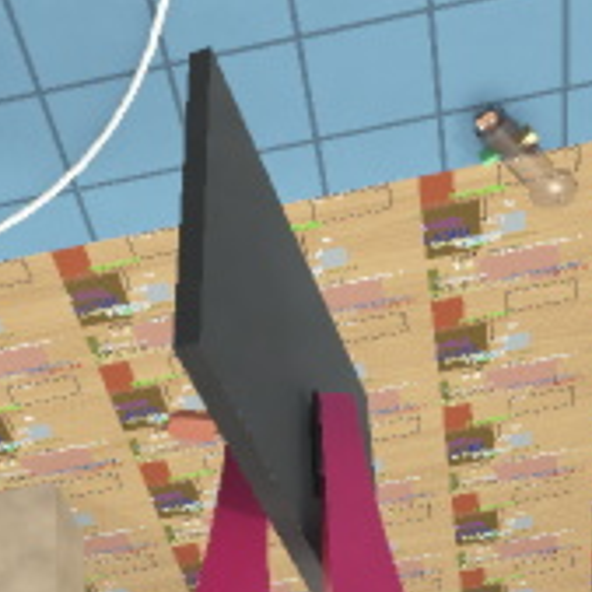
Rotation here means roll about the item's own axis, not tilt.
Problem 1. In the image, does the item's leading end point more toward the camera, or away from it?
away

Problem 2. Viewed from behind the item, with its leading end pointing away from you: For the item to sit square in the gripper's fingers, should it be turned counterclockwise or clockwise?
clockwise
